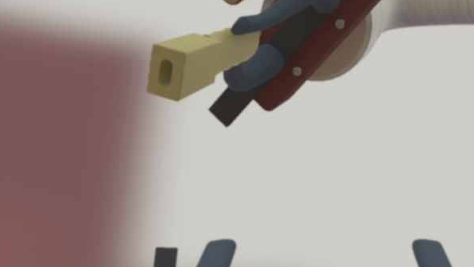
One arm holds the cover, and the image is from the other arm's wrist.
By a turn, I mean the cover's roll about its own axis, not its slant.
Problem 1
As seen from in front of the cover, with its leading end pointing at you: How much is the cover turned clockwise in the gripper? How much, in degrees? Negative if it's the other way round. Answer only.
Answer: -28.6
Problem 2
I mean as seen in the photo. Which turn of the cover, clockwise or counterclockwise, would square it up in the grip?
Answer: Clockwise
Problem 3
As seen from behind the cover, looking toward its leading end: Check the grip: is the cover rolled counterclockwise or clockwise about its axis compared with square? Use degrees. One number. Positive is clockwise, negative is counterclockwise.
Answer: +28.6
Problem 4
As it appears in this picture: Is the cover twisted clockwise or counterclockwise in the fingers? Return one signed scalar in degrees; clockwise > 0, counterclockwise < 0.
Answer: -28.6
